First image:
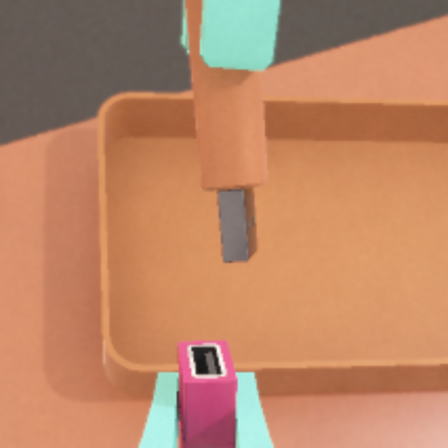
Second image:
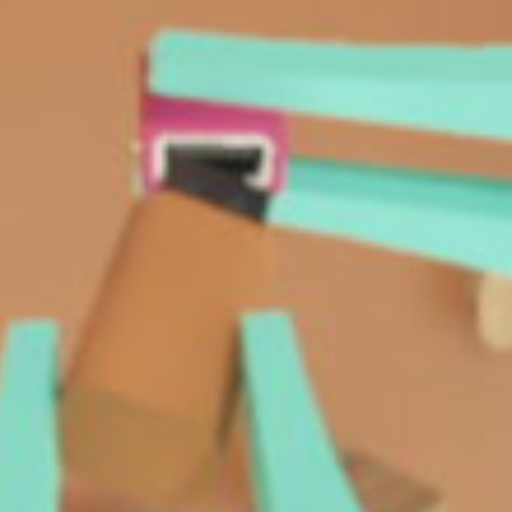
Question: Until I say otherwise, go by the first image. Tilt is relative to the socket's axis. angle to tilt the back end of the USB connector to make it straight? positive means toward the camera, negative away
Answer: +11.1°

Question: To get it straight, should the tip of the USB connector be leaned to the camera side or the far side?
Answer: Lean it 11.1° to the far side.

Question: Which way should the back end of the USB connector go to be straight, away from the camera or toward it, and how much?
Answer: Toward the camera, 11.1 degrees.

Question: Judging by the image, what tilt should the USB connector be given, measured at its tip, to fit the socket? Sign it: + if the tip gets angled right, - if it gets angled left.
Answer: -5.5°

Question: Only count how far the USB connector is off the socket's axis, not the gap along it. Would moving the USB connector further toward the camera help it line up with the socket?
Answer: Yes

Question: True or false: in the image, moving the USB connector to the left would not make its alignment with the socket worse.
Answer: True
